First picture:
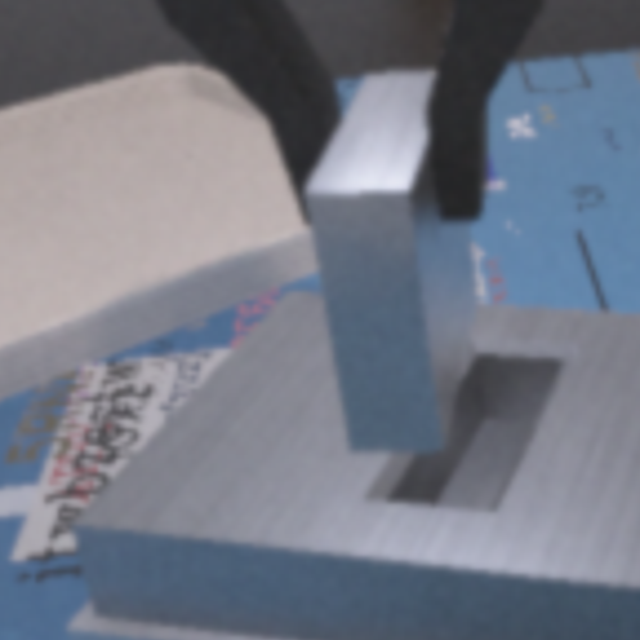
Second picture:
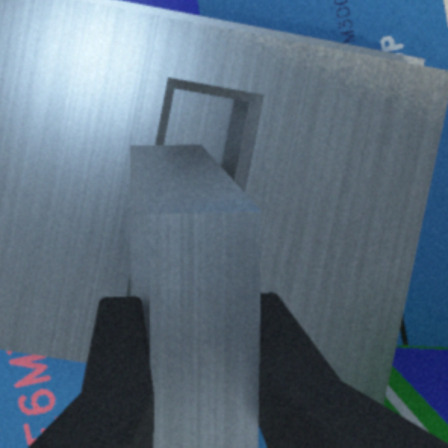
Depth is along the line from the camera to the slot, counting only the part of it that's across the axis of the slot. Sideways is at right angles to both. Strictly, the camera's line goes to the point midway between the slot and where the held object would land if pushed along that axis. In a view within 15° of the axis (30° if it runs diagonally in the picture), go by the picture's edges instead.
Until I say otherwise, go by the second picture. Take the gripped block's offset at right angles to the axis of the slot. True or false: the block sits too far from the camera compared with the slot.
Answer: True

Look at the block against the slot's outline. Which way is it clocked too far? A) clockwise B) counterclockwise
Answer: B

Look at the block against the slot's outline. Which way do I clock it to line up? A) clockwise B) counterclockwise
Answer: A

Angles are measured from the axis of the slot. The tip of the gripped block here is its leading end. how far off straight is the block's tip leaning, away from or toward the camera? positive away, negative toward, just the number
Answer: -1.8°

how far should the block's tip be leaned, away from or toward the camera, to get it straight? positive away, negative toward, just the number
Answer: +1.8°

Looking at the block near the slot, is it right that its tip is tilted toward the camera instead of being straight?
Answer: Yes

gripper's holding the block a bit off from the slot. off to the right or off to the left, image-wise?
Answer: to the left
